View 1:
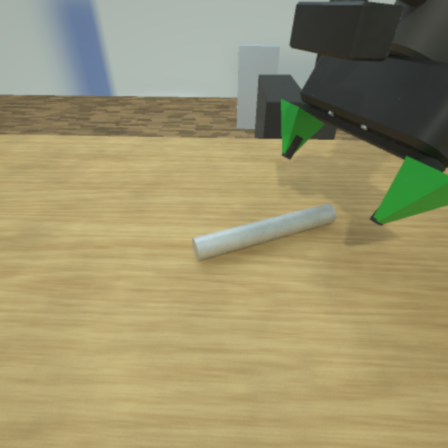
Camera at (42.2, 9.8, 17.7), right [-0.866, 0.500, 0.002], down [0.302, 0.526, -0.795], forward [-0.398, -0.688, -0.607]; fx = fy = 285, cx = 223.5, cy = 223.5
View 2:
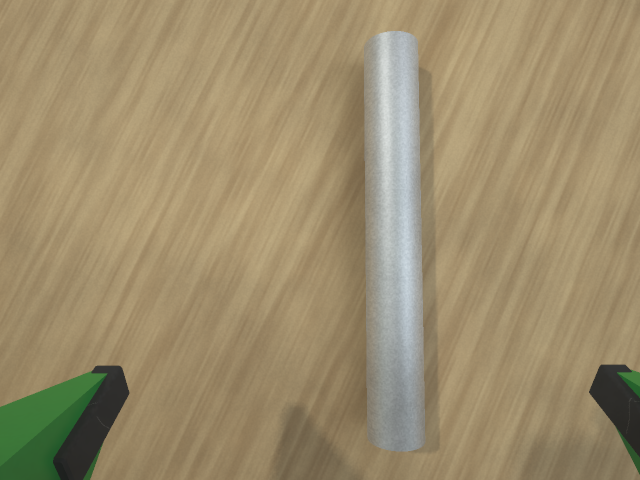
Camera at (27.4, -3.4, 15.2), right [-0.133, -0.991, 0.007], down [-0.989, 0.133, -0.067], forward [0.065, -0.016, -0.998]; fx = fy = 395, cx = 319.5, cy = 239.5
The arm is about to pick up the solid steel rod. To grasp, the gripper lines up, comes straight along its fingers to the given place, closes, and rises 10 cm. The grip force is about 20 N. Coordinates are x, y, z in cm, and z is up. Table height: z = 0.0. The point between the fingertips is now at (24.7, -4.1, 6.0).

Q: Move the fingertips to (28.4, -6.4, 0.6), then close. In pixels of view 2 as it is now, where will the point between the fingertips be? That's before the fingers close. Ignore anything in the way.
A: (390, 228)

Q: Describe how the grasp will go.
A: It's held firmly, and lifts cleanly.

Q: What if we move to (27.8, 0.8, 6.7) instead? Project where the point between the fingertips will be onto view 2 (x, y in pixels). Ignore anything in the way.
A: (117, 273)

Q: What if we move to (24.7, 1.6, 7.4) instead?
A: (75, 444)

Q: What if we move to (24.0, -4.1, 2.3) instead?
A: (351, 369)

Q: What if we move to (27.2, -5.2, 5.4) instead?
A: (386, 264)

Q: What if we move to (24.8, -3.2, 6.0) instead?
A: (320, 382)
